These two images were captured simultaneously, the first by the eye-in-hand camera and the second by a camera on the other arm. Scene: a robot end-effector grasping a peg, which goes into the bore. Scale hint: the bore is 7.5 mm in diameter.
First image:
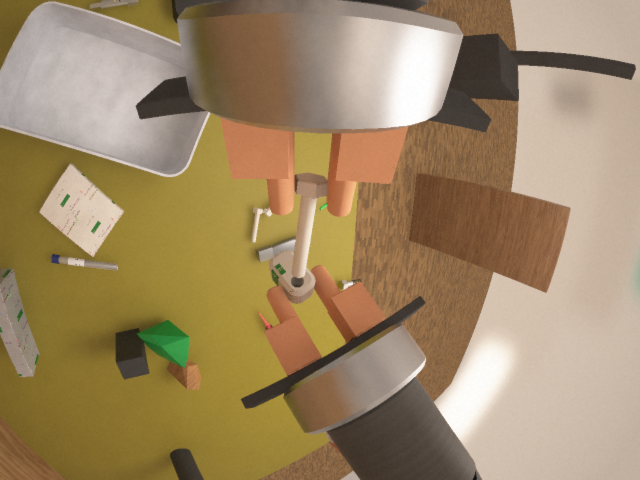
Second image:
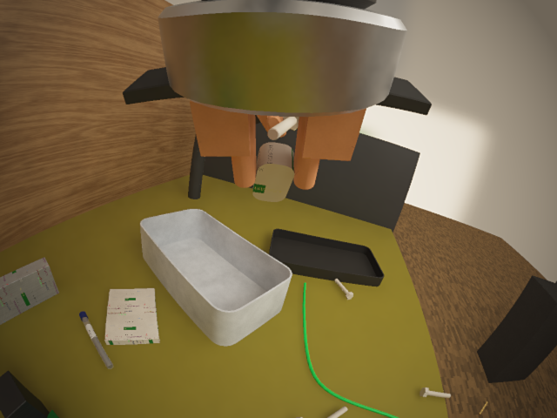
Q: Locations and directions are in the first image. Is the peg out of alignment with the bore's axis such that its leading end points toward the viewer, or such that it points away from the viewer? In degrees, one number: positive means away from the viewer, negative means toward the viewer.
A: -29

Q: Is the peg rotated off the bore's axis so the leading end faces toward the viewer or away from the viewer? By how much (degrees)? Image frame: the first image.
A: 29 deg toward

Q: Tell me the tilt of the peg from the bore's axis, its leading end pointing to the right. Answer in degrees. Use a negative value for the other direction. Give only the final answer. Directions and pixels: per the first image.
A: -3

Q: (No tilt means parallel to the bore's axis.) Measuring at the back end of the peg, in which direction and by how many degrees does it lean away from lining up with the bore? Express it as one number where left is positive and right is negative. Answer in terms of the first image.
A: -3°

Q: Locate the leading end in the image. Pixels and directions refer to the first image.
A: [298, 274]

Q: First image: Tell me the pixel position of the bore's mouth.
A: [297, 281]

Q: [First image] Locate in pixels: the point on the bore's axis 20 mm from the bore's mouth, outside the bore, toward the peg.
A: [298, 266]

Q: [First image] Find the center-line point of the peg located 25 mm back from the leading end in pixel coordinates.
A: [303, 232]

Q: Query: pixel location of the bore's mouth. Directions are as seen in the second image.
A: [273, 150]

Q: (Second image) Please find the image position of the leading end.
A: [273, 134]

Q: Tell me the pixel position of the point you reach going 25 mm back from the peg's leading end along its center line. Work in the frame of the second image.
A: [284, 125]

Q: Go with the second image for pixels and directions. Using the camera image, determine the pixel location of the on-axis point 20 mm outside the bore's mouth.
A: [274, 128]

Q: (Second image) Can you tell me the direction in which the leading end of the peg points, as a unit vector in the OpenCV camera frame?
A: [-0.29, 0.51, -0.81]

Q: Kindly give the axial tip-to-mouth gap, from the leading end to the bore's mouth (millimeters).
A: 12.8

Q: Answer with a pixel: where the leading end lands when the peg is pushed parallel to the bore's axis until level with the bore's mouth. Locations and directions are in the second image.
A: [272, 149]

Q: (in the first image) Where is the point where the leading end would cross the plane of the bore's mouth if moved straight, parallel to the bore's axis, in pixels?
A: [297, 282]
